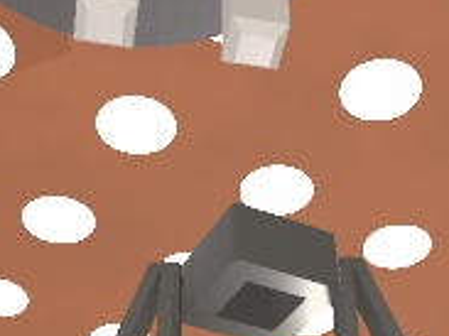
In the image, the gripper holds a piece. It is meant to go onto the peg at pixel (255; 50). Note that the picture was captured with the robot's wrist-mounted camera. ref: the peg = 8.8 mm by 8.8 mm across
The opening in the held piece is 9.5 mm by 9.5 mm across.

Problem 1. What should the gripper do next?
Swing the piece's back end 2° toward the viewer, pivoting on its leading end. Roll it 18° anticlockwise, as seen from its back end. Shift the piece 0.018 m toward the viewer. Then push it straight on.

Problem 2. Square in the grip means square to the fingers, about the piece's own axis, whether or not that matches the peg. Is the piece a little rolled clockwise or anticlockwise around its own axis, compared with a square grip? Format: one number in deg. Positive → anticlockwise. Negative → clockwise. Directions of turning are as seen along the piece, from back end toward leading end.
-30

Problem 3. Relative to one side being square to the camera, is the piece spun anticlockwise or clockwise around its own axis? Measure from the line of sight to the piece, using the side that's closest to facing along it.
clockwise
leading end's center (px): [257, 249]
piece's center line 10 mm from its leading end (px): [260, 306]
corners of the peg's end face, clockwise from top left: [241, 33], [276, 39], [269, 66], [234, 61]
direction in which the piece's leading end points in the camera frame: [-0.05, -0.74, 0.67]
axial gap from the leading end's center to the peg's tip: 0.024 m
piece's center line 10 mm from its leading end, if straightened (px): [259, 305]
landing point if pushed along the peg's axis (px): [254, 138]
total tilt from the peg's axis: 2°
